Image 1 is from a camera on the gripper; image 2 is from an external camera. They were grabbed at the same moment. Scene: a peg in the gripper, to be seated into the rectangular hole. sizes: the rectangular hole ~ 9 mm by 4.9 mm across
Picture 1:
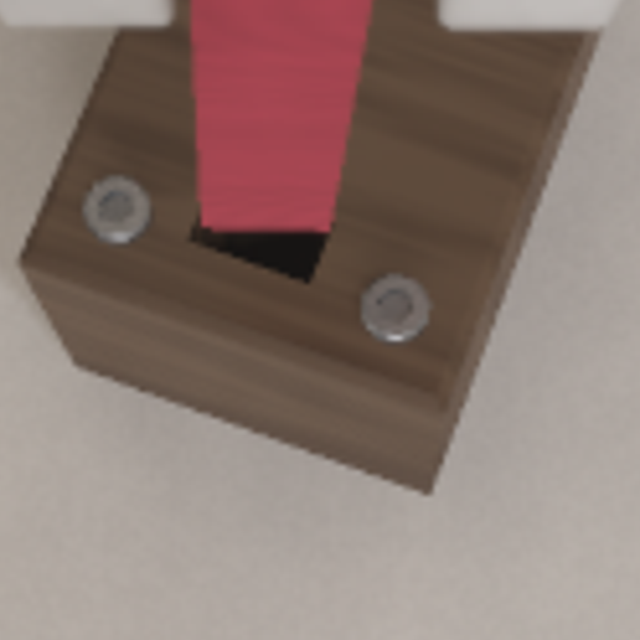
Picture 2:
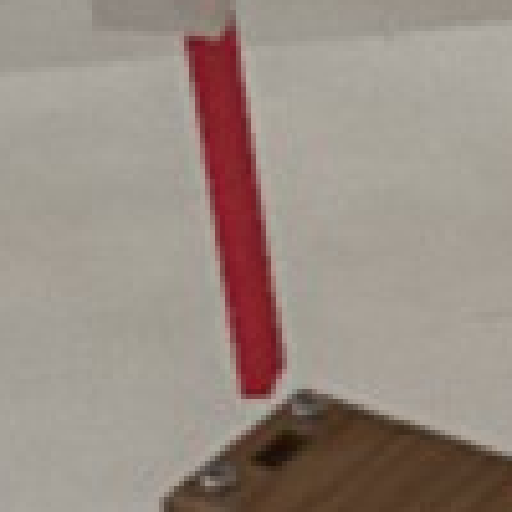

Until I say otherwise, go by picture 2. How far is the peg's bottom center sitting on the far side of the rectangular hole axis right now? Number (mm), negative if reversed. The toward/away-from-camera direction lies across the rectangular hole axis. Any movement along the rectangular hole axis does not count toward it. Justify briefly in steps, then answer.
Picture 2: bottom at (263, 381), rectangular hole at (281, 449)
Picture 1: bottom at (266, 199), rectangular hole at (261, 230)
Let g be the gap along the axis, d the offset away from picture 2's camera, and s the offset to the right in picture 2
s ≈ -1.8 mm
In picture 2 it looks 9.1 mm out along the axis: 0.84 g + 0.54 d = 9.1
In picture 1 it looks 0.6 mm across the axis (right is positive): -0.99 d - 0.14 s = 0.6
Solving: g = 11.1 mm, d = -0.4 mm
Answer: -0.4
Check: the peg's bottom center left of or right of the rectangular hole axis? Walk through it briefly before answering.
Bottom at (263, 381), rectangular hole at (281, 449)
Gap along the axis ≈ 11.1 mm
Pushed straight in, it lands at (268, 452)
Its miss has a component of 13.4 px left
Scale that way ≈ 7.54 px/mm
Offset = 13.4 / 7.54 = 1.8 mm
Answer: left
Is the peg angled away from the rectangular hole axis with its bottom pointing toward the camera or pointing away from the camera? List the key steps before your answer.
Bottom at (263, 381)
30 mm back along its center line: (234, 189)
If it were straight, that would be at (250, 181)
The difference has a component of 5.4 px toward the camera
At about 3.67 px/mm, that's 5.4 / 3.67 = 1.5 mm
Its tail end leans asin(1.5 / 30) = 3° that way, so its bottom points away from the camera
Answer: away
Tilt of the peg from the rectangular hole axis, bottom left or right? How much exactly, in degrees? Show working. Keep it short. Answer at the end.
Bottom at (263, 381)
30 mm back along its center line: (234, 189)
If it were straight, that would be at (250, 181)
The difference has a component of 16.4 px left
At about 7.92 px/mm, that's 16.4 / 7.92 = 2.1 mm
Its tail end leans asin(2.1 / 30) = 4° that way, so its bottom points right
Answer: 4° right
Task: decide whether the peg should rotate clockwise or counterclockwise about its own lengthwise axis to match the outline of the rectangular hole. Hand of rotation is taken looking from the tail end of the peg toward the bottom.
clockwise
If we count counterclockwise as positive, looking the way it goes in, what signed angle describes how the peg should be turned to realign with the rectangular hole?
-20°
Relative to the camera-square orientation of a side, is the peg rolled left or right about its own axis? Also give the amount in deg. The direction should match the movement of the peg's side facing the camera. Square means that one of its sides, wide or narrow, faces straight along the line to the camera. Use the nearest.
Can't tell exactly from this view: somewhere between 42° left and 5° left. I'd look again from closer, or from another side.
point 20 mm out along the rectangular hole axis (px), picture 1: (243, 124)
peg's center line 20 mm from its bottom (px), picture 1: (273, 94)
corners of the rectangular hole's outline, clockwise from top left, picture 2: (246, 460), (286, 428), (315, 438), (276, 471)
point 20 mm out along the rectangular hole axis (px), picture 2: (273, 321)
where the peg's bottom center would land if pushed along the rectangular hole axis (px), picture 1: (274, 252)
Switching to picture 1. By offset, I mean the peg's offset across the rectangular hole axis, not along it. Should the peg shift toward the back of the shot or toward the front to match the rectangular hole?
Toward the back
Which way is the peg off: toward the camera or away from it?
Toward the camera, 1.7 mm.
